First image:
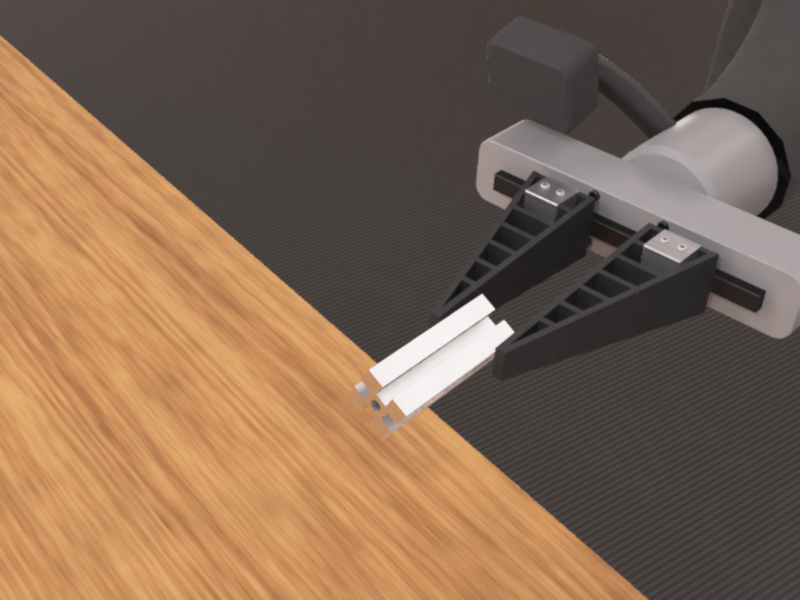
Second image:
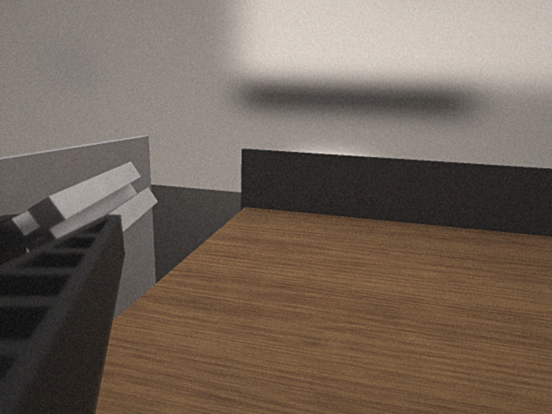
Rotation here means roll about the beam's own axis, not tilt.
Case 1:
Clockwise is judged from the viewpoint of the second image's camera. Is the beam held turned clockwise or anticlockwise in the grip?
Anticlockwise

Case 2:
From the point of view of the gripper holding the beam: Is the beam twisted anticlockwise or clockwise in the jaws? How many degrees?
Anticlockwise, 29.6 degrees
